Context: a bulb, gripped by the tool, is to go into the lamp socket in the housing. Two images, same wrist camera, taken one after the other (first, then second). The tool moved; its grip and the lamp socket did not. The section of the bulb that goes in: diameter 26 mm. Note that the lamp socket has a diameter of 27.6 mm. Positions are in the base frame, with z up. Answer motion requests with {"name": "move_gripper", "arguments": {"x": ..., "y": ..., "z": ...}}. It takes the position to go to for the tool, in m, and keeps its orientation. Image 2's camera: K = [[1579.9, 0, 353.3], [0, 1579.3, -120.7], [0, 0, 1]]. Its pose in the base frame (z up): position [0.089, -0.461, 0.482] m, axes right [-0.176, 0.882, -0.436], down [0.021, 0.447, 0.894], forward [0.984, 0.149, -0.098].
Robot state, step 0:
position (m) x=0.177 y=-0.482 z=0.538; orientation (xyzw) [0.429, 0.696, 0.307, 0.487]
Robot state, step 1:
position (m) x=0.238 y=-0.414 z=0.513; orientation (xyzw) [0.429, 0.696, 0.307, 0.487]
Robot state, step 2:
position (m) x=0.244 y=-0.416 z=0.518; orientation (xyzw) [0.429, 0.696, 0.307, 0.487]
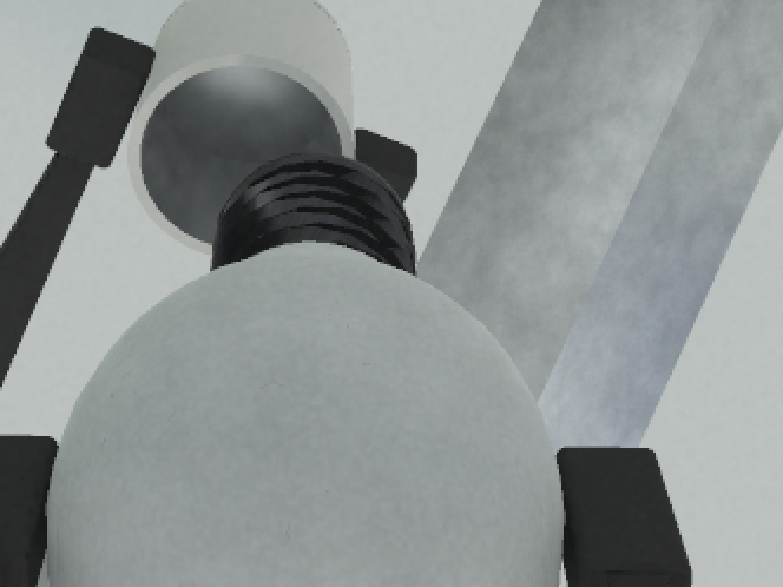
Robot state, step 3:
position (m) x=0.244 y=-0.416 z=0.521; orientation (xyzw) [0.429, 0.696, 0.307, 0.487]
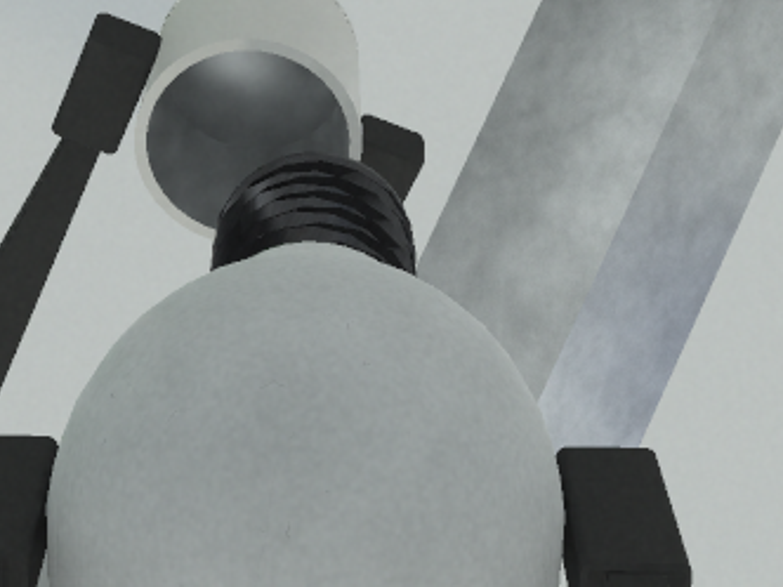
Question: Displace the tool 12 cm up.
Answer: {"name": "move_gripper", "arguments": {"x": 0.244, "y": -0.416, "z": 0.641}}
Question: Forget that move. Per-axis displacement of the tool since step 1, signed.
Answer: x=0.006 y=-0.002 z=0.008
